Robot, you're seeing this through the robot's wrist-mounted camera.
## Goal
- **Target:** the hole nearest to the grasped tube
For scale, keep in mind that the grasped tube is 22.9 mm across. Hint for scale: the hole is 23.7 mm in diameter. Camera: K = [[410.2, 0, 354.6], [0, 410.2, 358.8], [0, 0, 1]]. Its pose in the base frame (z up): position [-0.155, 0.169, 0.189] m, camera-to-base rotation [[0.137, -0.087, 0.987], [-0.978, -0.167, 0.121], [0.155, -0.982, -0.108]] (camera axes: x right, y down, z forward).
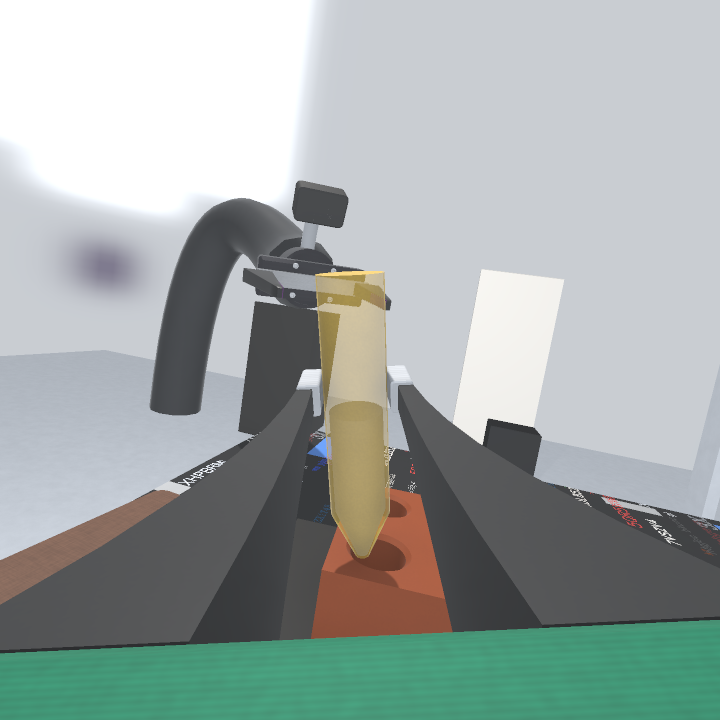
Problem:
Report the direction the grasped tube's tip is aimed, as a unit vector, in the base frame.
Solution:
[0.18, -0.17, -0.97]

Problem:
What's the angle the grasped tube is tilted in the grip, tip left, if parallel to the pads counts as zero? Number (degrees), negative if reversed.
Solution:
0

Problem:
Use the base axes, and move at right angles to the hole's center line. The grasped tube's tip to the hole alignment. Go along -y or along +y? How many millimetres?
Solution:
6.3 mm -y

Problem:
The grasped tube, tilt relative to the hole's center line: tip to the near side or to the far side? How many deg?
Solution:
10 degrees to the far side

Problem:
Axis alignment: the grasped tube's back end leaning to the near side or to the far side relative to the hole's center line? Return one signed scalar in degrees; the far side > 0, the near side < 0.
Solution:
-10

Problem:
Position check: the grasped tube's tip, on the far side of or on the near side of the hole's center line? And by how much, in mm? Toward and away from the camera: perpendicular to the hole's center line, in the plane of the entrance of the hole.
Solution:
9.0 mm to the near side
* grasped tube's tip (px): (362,553)
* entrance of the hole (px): (378,550)
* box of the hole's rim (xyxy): [351, 534, 406, 567]
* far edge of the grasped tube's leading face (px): (363,548)
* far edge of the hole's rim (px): (380,535)
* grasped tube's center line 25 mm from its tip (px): (359,498)
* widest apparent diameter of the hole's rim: 57 px
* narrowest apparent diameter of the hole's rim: 31 px
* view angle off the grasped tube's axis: 50 degrees
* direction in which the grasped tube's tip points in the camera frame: [0.04, 0.96, 0.26]
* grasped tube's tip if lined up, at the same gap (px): (379,544)
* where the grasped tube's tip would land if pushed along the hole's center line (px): (361,559)
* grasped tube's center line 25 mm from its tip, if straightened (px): (372,494)
